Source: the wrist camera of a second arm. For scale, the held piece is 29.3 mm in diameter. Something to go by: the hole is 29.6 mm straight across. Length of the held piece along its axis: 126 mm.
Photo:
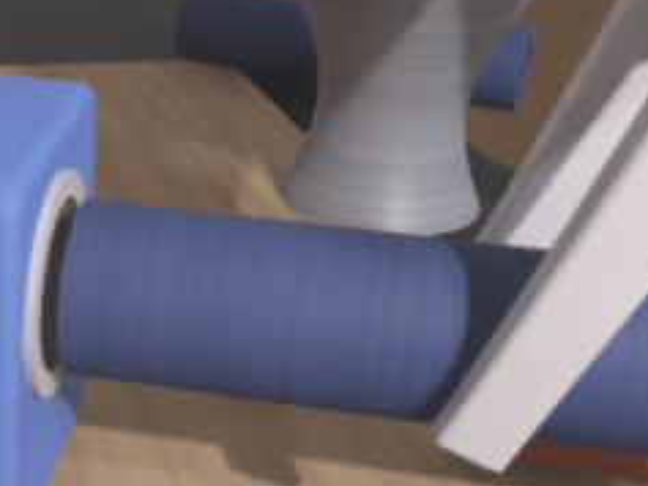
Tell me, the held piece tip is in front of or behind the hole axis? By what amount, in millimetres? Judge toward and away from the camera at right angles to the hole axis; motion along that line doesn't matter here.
Hard to tell from this view: probably between 8 mm in front and 2 mm behind. A closer look or another angle would help.
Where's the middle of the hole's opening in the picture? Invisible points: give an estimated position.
[61, 284]
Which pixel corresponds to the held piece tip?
[77, 286]
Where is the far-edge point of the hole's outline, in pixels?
[77, 286]
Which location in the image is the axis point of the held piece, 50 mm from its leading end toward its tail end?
[386, 325]
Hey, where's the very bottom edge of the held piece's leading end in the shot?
[66, 373]
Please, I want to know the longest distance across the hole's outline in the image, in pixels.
177 px
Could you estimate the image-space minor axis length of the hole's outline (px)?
34 px
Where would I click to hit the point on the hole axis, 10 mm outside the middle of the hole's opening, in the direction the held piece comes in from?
[120, 292]
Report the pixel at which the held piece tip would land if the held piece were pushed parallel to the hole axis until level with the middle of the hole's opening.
[61, 284]
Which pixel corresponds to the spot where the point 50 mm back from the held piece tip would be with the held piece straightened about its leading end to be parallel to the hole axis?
[386, 325]
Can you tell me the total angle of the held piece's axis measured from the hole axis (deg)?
0 deg
